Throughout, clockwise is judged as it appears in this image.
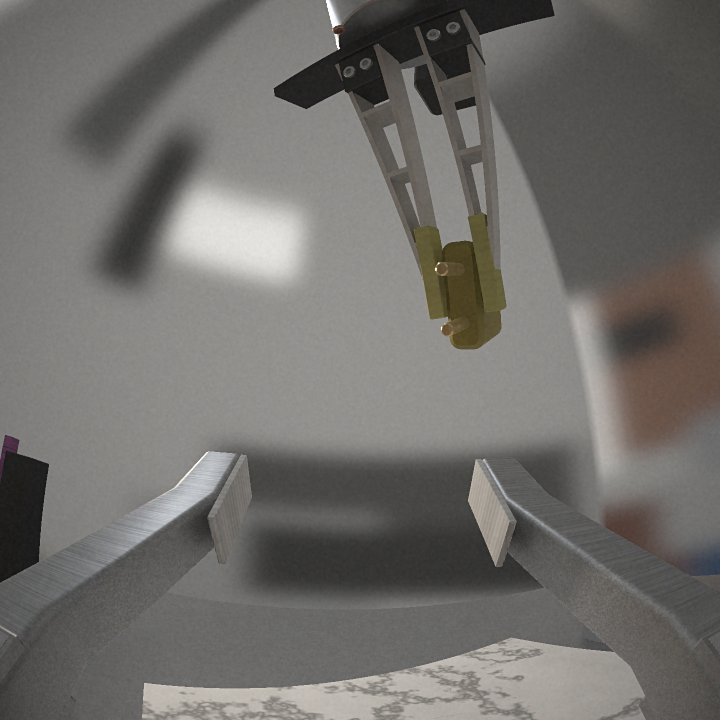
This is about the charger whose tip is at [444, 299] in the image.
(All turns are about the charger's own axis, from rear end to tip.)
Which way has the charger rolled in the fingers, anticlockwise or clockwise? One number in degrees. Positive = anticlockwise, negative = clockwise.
-5

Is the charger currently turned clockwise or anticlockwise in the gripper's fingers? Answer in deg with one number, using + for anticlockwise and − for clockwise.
-5
